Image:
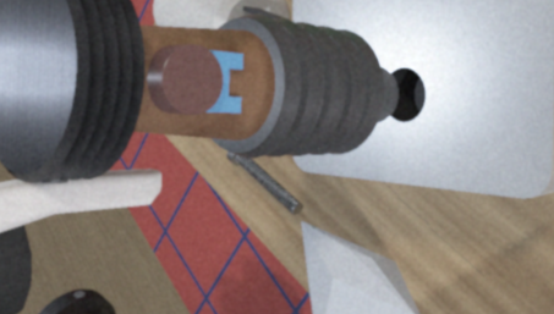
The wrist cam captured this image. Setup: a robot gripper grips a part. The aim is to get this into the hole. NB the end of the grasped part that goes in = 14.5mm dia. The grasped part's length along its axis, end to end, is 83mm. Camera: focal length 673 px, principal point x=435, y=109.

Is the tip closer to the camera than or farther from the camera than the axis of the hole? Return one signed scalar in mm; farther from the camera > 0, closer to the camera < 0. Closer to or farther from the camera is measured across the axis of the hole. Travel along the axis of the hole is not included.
-0.1
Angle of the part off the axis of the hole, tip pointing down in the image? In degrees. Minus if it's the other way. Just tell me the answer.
2
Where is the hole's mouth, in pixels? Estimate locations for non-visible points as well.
x=403, y=94
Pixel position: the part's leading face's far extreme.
x=355, y=94
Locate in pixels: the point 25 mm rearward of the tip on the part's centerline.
x=303, y=89
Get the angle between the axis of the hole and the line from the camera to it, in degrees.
38
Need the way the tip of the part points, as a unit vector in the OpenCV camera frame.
[0.57, 0.02, 0.82]
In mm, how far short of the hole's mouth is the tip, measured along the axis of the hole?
11.2 mm
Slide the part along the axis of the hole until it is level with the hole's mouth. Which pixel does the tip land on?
x=404, y=94
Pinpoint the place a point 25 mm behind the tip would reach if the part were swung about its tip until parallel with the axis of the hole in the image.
x=303, y=93
